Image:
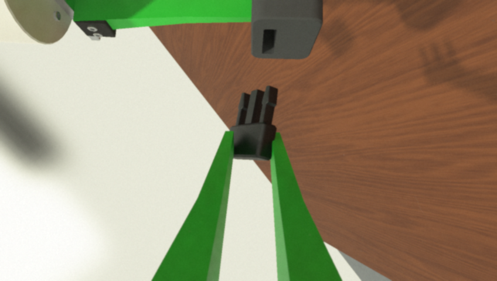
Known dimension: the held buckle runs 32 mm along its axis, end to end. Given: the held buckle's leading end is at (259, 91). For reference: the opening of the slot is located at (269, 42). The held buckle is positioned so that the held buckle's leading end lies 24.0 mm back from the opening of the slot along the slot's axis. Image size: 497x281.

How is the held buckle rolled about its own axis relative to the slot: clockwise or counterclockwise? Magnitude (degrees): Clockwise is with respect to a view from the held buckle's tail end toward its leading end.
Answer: clockwise, 32°
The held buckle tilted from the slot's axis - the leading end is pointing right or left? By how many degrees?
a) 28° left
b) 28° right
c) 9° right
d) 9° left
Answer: c
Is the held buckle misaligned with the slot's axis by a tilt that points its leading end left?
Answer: no
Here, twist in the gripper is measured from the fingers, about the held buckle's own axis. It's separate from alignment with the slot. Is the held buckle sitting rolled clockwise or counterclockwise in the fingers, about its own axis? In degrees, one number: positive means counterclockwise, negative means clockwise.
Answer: -32
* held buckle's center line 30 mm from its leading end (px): (246, 154)
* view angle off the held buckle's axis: 74°
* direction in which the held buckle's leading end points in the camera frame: [0.19, -0.97, 0.14]
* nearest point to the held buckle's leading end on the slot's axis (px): (267, 91)
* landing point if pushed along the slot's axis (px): (260, 42)
